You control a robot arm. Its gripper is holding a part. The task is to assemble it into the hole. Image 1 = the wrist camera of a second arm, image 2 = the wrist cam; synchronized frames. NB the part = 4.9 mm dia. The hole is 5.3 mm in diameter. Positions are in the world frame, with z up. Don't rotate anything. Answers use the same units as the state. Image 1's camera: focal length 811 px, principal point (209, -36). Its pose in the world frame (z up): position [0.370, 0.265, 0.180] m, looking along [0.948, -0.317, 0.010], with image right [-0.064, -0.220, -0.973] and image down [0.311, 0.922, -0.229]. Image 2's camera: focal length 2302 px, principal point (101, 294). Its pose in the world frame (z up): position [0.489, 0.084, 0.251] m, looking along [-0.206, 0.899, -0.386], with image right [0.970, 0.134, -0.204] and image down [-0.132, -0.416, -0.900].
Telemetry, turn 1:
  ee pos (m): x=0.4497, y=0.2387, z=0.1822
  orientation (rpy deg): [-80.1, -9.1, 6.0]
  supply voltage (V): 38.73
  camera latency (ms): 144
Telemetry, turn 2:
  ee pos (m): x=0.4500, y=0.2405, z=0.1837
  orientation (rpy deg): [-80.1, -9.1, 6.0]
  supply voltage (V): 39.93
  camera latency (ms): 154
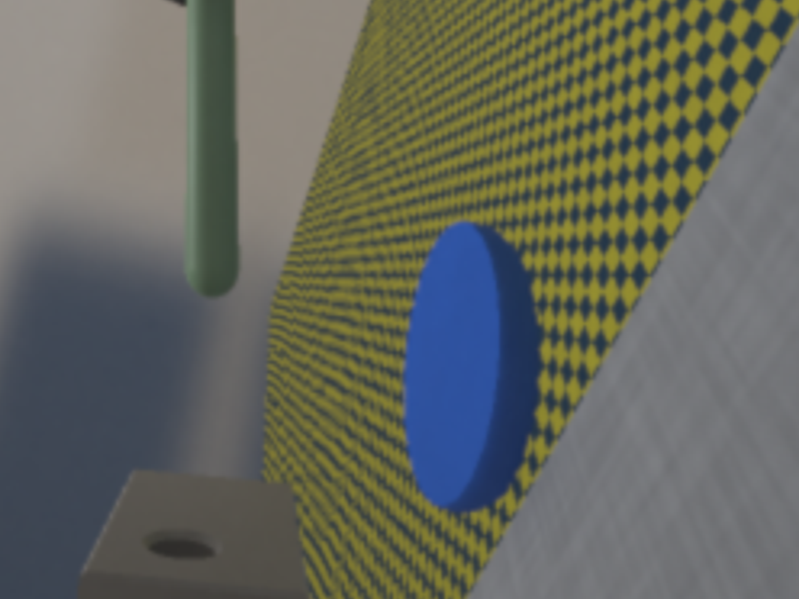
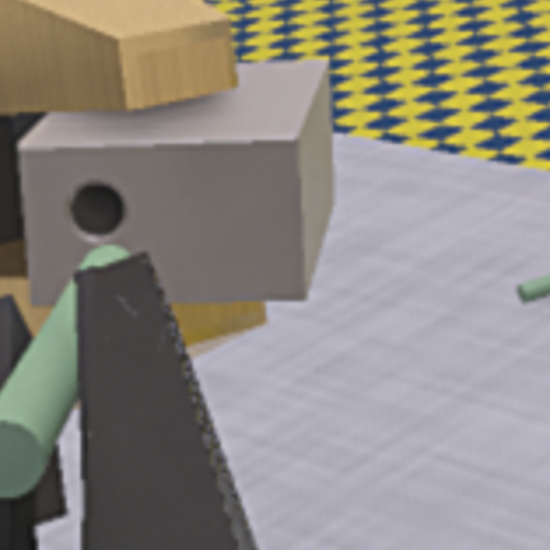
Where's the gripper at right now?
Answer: x=0.4500, y=0.2405, z=0.1837

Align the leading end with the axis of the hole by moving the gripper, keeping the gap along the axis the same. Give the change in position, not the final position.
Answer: x=-0.0042, y=0.0002, z=0.0015

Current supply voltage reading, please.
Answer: 39.93 V

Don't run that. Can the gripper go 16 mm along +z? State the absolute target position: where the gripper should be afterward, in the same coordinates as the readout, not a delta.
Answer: x=0.4500, y=0.2405, z=0.1997
